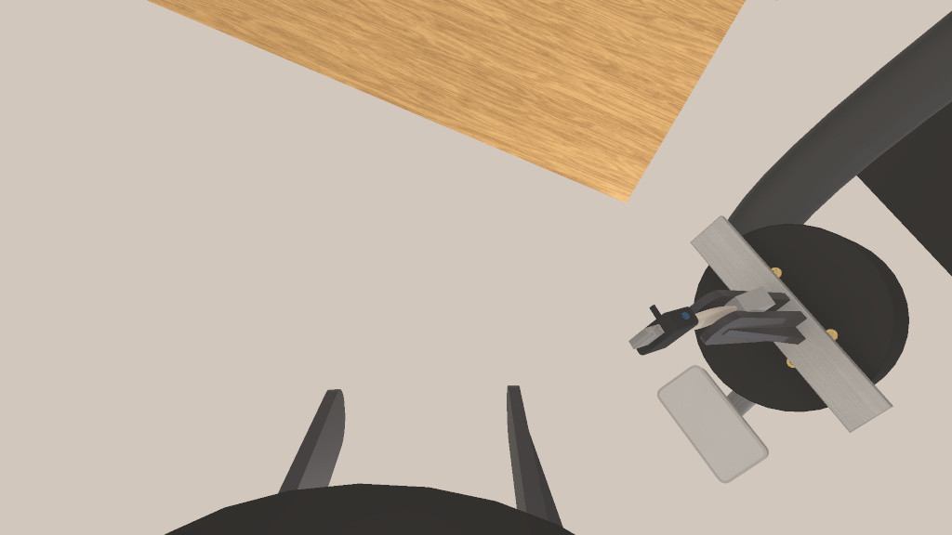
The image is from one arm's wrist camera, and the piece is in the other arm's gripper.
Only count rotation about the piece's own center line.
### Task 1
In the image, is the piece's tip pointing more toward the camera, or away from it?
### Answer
Toward
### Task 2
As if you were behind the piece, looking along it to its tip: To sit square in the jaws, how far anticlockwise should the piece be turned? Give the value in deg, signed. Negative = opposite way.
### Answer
-6
